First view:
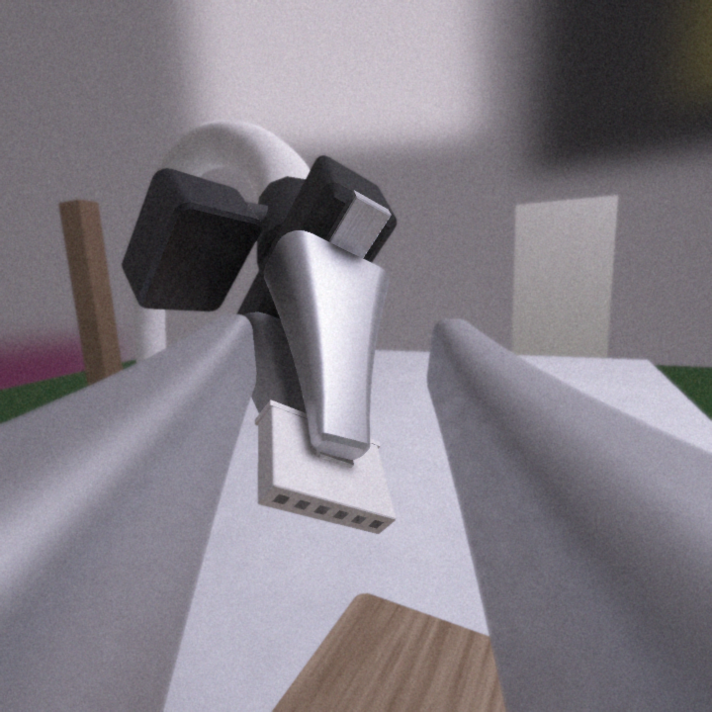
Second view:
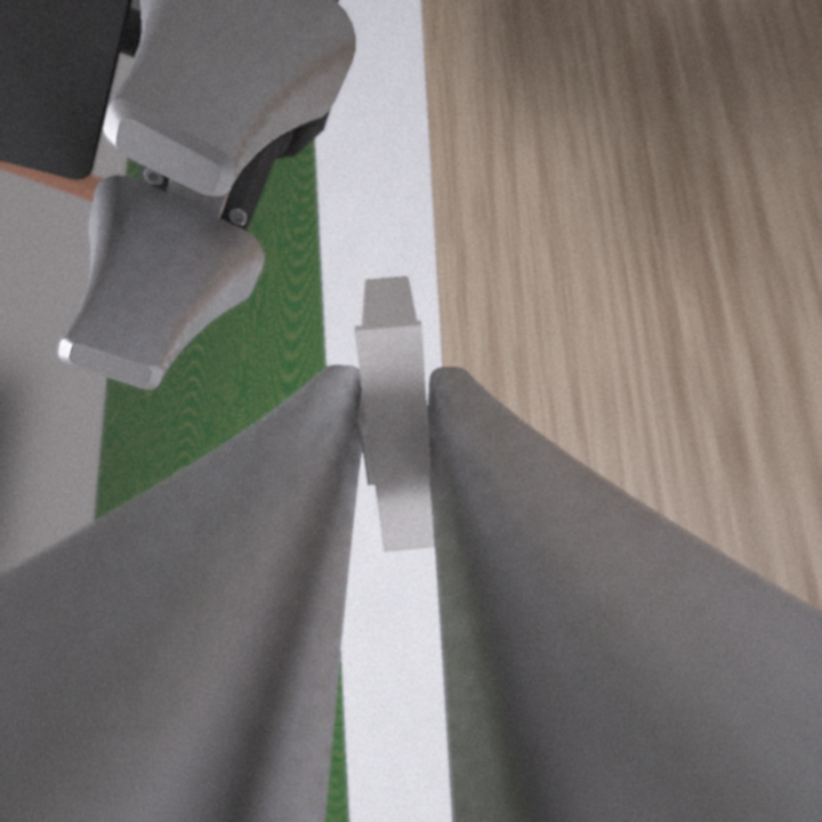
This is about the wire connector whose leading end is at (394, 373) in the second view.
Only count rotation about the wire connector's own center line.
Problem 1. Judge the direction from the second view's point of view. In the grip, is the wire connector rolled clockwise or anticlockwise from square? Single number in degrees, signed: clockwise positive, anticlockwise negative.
-5.6
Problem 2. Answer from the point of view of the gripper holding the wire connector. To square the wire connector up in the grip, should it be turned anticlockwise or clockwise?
clockwise
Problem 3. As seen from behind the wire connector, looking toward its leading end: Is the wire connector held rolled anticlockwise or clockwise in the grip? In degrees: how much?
anticlockwise, 5.6°
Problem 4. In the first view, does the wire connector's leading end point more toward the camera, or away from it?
toward
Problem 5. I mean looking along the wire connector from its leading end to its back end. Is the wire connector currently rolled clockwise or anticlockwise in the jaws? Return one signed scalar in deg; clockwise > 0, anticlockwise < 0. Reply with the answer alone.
5.6
